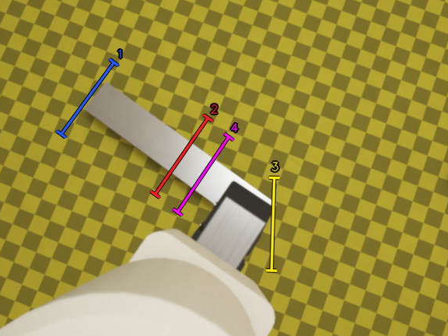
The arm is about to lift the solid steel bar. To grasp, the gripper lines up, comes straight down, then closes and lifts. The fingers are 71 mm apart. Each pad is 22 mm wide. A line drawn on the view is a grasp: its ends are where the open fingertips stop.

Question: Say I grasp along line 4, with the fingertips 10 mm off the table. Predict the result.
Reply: It's held firmly, and lifts cleanly.
